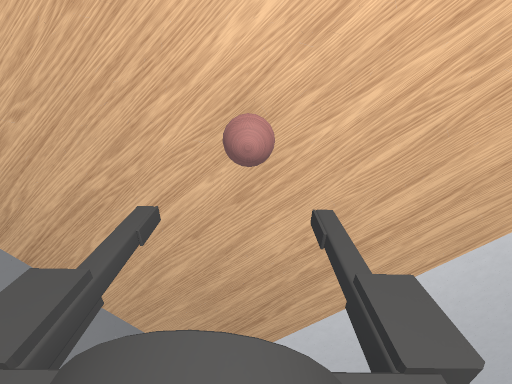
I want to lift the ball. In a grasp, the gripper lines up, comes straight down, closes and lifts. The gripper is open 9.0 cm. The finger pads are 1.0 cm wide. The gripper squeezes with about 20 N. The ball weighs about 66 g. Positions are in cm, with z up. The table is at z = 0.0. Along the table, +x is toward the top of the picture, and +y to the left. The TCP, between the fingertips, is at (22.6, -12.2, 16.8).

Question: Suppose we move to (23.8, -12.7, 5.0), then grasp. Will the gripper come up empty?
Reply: Yes.

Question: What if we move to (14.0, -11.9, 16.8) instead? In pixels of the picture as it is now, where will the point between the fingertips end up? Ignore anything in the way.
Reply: (237, 308)

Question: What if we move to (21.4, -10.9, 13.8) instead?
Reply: (223, 206)
